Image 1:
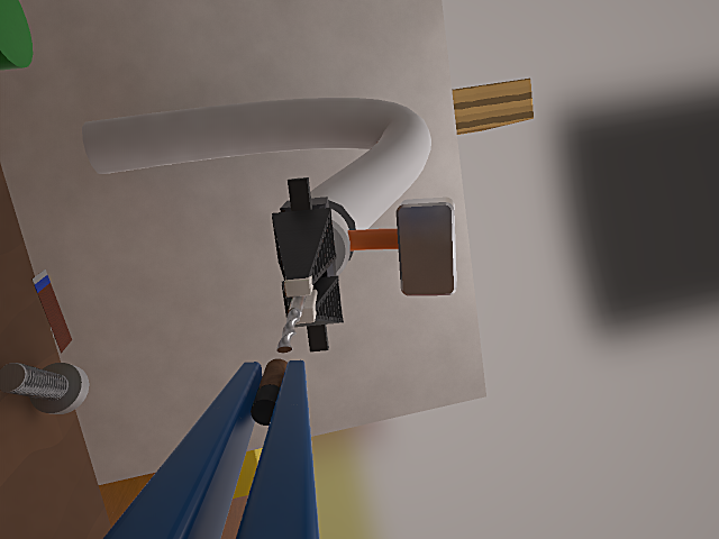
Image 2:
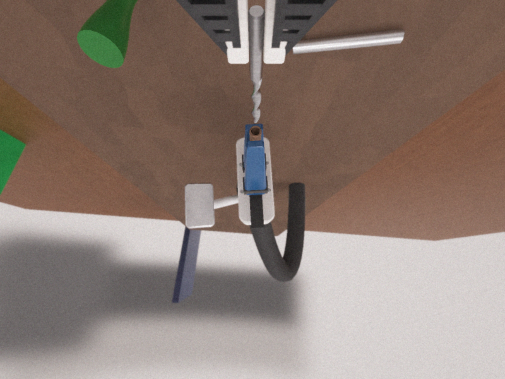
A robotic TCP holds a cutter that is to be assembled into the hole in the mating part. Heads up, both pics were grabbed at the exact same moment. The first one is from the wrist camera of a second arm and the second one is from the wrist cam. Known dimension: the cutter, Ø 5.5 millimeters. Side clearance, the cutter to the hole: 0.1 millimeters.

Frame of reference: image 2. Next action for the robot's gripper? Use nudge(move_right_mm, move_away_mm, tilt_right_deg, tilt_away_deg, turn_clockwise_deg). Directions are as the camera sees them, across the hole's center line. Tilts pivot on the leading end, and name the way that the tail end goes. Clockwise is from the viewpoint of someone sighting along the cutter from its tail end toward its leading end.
nudge(0.0, 0.0, 0, 0, 0)
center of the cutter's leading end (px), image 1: (284, 349)
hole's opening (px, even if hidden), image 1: (278, 369)
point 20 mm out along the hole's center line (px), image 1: (286, 343)
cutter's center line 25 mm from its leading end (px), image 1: (292, 322)
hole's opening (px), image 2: (255, 131)
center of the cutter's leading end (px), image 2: (255, 119)
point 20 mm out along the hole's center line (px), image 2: (255, 114)
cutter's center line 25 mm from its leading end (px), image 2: (255, 91)
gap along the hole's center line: 15.1 mm
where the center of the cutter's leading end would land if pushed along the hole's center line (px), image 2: (255, 131)
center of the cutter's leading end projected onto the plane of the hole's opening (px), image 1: (278, 369)
